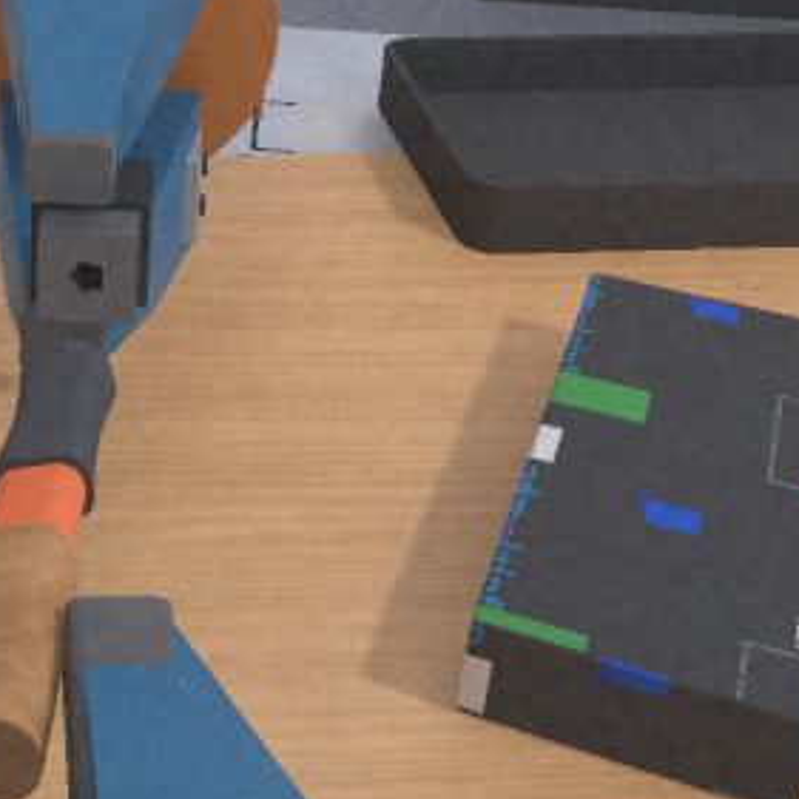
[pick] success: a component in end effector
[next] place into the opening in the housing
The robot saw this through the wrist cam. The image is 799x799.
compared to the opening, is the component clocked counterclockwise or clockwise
counterclockwise
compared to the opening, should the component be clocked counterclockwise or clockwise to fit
clockwise
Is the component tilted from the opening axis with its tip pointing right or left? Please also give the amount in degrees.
3.3° right
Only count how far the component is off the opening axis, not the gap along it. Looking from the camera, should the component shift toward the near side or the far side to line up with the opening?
Far side
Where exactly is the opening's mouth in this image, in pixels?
(86, 278)
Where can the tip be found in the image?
(75, 353)
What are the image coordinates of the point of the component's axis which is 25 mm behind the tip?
(46, 467)
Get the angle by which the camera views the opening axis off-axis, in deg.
25.6
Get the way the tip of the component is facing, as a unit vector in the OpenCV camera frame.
[0.15, -0.37, 0.92]
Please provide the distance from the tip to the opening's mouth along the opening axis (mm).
27.7
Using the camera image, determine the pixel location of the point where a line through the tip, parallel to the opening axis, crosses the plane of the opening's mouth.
(88, 254)
